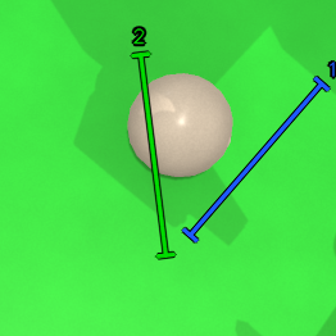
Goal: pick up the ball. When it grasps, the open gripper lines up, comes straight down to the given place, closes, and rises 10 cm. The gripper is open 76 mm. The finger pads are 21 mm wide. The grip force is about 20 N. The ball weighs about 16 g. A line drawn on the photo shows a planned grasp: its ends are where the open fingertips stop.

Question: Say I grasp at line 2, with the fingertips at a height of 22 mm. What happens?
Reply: It's held firmly, and lifts cleanly.
